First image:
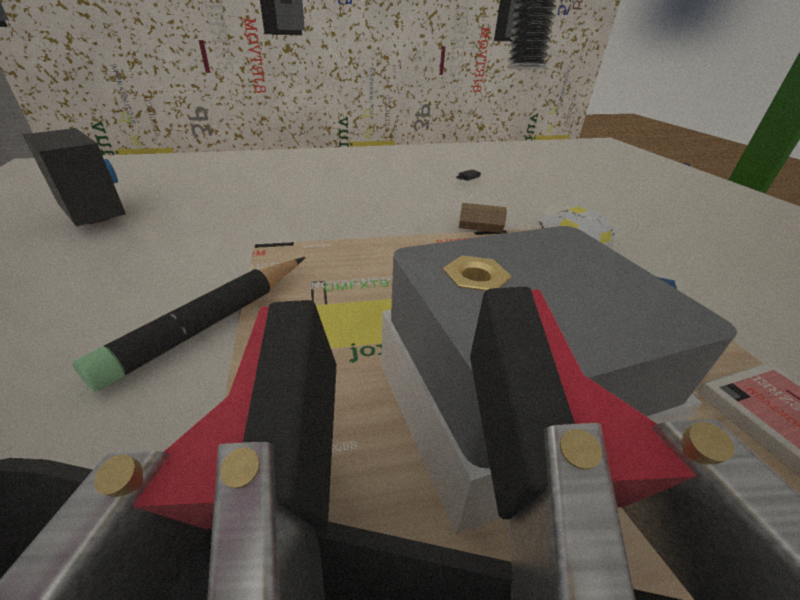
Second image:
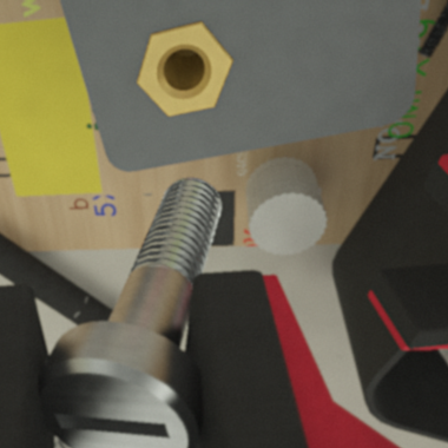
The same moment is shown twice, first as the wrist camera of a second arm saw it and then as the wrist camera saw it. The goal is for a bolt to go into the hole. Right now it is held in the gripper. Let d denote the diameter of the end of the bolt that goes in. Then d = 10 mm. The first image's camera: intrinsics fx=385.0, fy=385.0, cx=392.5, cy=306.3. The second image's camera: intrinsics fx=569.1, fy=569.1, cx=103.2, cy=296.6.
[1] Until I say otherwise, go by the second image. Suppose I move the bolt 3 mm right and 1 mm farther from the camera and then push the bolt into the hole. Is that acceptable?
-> No. That move goes the wrong way. Tilt the bolt's tail end 10° right, pivoting on its tip. Shift the bolt 3 mm left and 1 mm farther from the camera. Then push it straight in.
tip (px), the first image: (526, 68)
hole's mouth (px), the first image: (477, 271)
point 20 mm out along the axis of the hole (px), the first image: (487, 219)
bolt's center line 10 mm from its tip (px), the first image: (533, 19)
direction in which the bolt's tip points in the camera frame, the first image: [0.00, 0.89, 0.46]
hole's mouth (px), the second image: (183, 72)
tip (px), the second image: (192, 202)
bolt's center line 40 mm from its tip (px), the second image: (126, 383)
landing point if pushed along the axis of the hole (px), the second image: (197, 67)
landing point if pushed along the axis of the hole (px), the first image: (483, 276)
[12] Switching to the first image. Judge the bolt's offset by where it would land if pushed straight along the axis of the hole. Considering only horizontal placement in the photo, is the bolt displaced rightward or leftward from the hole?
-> It's displaced rightward.
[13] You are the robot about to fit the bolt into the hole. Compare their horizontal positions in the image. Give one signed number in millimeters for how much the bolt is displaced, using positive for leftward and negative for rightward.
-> -2 mm
